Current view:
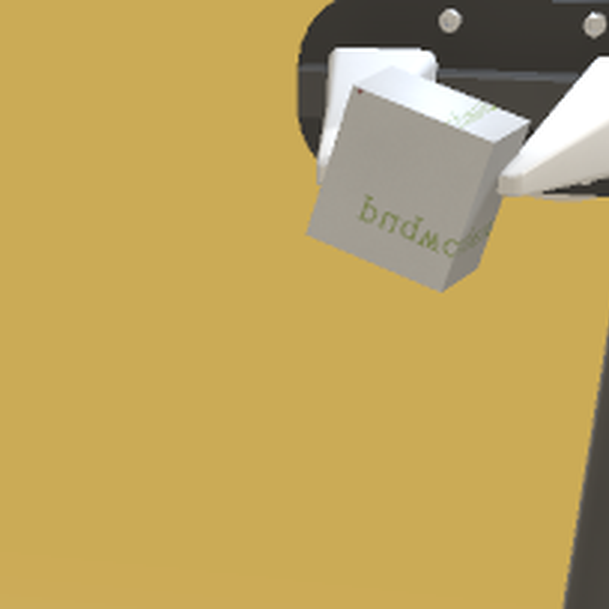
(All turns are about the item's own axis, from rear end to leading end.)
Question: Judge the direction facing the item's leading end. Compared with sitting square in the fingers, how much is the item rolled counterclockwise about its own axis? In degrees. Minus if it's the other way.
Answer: -17

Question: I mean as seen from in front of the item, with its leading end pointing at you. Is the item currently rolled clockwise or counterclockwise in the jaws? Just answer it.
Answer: clockwise

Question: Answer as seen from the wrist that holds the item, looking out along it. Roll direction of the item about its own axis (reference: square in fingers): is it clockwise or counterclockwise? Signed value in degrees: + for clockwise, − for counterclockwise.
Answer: -17

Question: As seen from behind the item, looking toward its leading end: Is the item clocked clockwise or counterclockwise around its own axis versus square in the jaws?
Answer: counterclockwise
